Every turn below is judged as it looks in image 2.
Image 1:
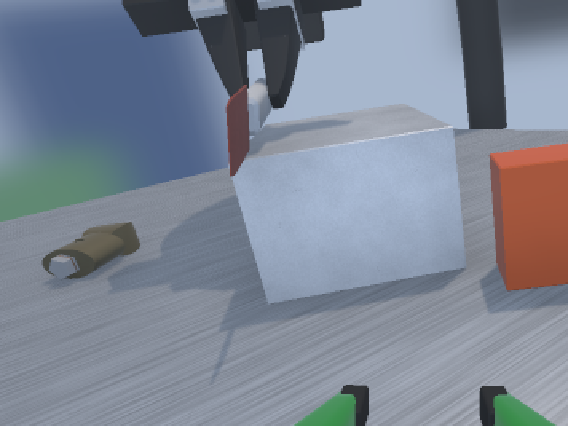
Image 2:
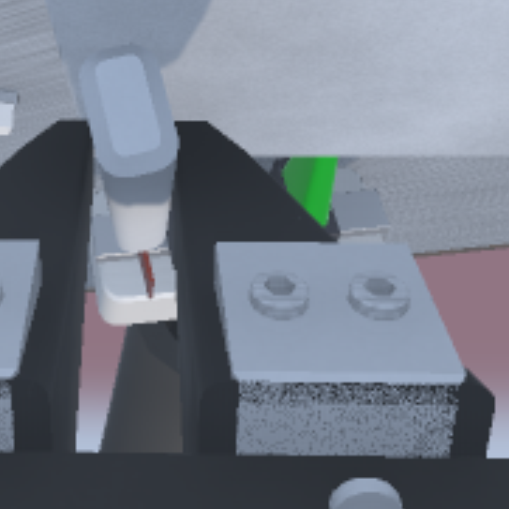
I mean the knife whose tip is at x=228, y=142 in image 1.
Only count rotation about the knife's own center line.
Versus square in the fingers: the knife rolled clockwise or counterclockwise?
counterclockwise
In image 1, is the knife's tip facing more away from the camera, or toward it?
toward
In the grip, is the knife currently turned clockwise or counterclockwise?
counterclockwise
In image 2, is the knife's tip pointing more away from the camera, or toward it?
away
